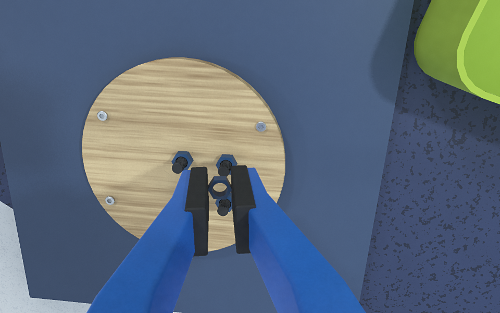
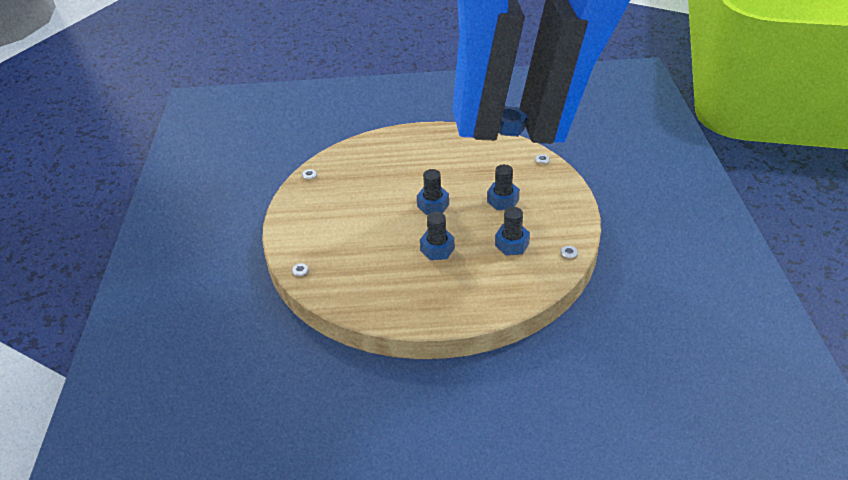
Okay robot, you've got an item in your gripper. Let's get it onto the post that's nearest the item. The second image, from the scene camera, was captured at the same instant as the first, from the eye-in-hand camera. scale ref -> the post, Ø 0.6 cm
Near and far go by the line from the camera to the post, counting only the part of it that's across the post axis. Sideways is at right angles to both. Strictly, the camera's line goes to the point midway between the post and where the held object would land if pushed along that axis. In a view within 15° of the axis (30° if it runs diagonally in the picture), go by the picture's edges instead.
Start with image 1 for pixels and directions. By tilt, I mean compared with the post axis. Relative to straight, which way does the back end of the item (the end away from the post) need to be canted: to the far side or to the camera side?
Far side
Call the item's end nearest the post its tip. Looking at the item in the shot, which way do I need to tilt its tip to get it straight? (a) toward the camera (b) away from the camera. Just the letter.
a
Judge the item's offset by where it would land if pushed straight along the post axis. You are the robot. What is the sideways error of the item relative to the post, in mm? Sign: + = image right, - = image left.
+1 mm
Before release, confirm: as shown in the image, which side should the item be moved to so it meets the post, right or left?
Left
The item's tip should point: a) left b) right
b
